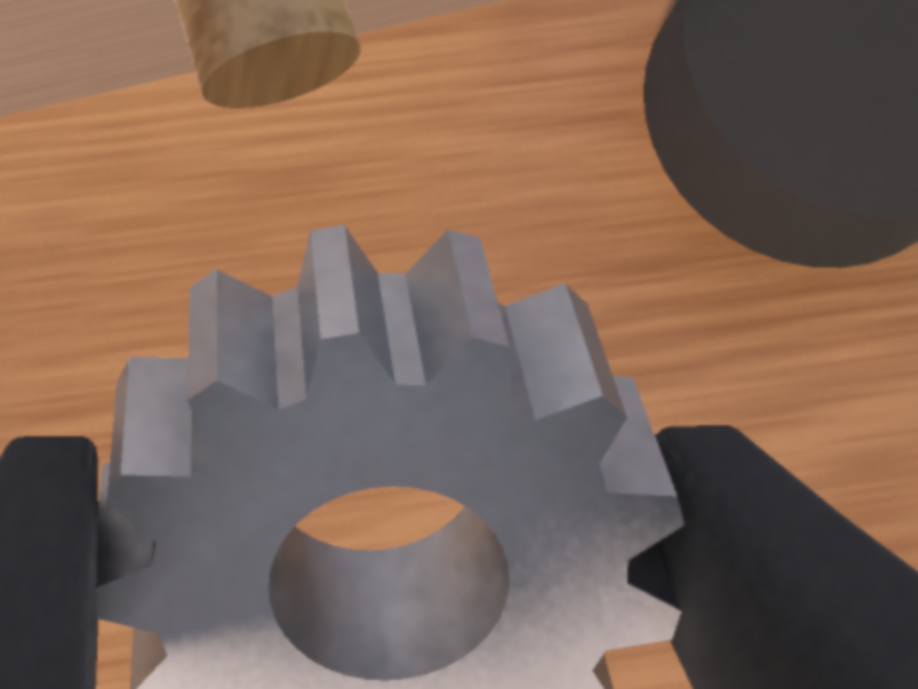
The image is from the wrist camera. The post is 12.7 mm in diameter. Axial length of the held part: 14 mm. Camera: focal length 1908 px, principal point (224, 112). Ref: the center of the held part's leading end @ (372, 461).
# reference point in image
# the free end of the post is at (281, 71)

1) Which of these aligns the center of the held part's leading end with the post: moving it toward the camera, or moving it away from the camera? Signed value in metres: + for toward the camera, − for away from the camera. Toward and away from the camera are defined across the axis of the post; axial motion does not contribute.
0.0009
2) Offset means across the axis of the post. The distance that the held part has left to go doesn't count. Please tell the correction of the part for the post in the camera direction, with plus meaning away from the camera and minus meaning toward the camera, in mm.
-0.9 mm
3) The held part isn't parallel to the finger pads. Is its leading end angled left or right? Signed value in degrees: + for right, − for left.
2
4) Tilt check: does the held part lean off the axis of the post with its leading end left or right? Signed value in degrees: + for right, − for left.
5
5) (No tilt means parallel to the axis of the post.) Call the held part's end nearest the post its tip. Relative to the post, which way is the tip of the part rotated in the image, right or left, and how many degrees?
Right, 5 degrees
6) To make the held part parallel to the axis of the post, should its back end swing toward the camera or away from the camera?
Away
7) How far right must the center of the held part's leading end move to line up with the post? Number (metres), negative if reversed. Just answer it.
0.0021
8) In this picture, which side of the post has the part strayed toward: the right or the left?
It has strayed toward the left.
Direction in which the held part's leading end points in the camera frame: [-0.01, -0.42, 0.91]
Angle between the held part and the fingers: 9°
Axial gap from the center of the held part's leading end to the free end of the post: 0.0304 m
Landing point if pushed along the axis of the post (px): (256, 83)
